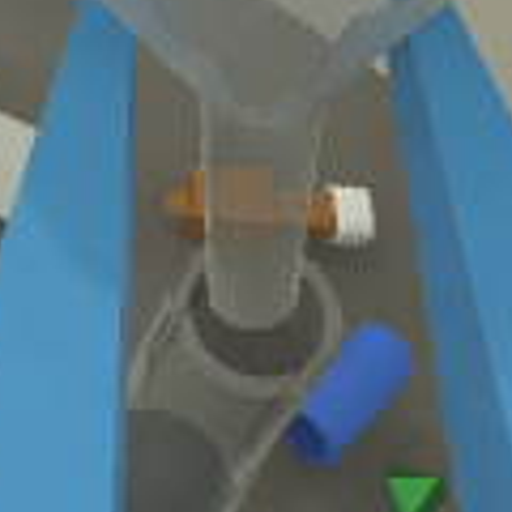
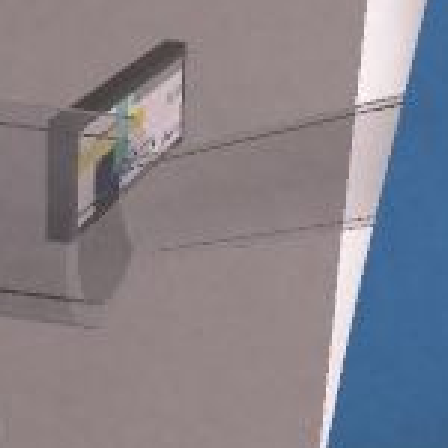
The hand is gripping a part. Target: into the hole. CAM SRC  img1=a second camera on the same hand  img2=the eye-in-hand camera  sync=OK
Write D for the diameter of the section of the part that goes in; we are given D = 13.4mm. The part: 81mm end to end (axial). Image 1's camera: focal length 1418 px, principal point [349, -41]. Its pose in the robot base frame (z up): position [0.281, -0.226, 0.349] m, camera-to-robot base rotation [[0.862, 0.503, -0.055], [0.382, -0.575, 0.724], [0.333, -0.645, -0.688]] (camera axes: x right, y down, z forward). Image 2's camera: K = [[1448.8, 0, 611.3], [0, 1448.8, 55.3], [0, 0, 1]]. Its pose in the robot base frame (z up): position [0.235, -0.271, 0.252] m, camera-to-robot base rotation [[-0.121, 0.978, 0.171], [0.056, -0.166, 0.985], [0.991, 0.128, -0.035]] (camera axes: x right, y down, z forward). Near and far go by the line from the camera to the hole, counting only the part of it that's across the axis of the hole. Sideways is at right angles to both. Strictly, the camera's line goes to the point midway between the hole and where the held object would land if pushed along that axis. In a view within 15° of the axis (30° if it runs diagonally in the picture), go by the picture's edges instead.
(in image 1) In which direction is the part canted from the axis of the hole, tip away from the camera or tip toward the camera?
Toward
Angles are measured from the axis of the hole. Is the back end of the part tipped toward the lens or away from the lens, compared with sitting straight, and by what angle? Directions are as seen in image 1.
Away from the lens, 4°
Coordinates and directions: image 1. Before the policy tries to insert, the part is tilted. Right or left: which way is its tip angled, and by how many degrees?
Right, 18 degrees
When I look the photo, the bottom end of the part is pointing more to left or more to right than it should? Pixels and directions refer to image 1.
right
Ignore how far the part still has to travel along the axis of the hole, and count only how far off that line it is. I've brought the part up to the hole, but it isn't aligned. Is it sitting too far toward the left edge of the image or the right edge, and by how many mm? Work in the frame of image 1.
The left edge, 1.7 mm
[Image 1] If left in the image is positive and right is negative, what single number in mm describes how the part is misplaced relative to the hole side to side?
+1.7 mm
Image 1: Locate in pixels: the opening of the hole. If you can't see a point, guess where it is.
[258, 312]
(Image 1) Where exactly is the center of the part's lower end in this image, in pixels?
[252, 294]
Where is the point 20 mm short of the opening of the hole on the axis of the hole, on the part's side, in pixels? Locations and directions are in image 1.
[309, 228]
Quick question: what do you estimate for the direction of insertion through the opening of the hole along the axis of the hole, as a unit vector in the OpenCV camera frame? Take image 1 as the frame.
[-0.33, 0.65, 0.69]
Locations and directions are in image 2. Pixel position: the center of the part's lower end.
[140, 209]
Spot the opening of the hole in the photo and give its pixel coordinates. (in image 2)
[112, 221]
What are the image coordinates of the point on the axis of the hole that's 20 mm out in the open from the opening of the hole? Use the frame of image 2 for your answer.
[304, 247]
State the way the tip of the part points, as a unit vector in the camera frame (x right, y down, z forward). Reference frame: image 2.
[-0.98, 0.19, 0.02]
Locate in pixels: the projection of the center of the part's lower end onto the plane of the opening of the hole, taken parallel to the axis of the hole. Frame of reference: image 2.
[113, 205]
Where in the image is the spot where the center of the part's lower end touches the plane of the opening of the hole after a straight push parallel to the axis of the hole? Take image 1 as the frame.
[246, 305]
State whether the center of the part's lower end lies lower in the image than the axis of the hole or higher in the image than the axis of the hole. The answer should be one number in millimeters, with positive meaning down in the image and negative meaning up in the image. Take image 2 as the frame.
-1.6
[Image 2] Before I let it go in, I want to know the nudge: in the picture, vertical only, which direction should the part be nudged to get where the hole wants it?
Down
